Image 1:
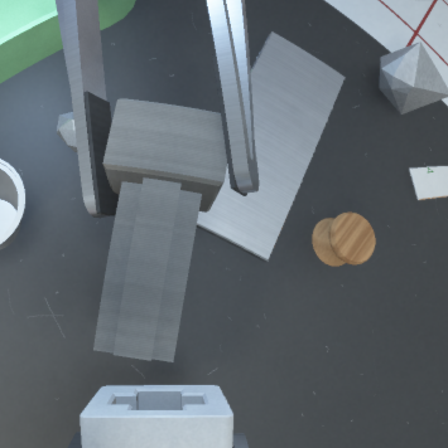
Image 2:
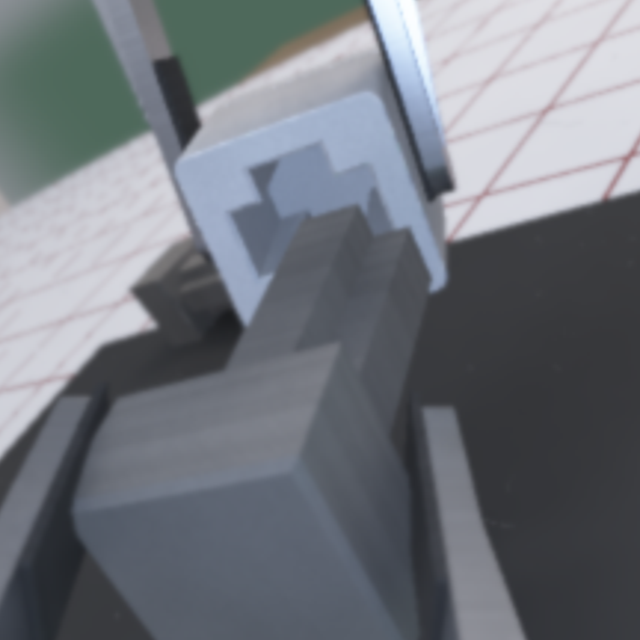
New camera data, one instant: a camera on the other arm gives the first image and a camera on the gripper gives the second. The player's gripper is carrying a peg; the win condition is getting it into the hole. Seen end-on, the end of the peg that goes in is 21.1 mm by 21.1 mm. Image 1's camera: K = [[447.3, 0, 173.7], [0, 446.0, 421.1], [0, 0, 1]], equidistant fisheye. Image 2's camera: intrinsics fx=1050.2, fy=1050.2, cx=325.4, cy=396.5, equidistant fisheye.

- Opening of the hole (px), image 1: (158, 398)
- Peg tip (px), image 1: (134, 354)
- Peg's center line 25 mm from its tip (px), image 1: (148, 264)
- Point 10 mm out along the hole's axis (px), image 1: (157, 360)
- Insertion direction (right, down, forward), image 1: [0.00, 0.96, 0.27]
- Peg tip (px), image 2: (357, 269)
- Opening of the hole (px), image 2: (311, 224)
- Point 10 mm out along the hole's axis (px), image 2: (304, 248)
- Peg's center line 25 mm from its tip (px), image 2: (320, 363)
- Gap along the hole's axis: 10.8 mm
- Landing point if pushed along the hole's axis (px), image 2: (362, 242)
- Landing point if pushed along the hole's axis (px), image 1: (134, 393)
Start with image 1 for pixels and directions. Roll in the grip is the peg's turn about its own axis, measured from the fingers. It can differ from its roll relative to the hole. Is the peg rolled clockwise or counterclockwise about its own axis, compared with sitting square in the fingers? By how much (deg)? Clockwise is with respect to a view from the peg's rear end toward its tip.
26° counterclockwise
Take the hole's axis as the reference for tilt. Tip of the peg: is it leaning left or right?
Left.
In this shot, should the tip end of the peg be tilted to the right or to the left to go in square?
It should be tilted to the right.
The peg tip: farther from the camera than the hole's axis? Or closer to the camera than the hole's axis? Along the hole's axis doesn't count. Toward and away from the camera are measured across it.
Farther
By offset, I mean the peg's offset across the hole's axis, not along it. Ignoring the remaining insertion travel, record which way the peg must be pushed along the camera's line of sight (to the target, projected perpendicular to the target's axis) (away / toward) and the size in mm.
Toward, 6.0 mm
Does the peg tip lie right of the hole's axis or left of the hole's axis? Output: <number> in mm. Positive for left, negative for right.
6.3
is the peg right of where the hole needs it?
no
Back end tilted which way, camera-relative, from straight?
Away from the camera.
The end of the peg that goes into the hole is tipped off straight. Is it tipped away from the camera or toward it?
toward
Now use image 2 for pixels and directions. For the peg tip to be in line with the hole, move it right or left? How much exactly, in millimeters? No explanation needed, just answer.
8.6 mm left
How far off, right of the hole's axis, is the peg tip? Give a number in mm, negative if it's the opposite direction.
8.6
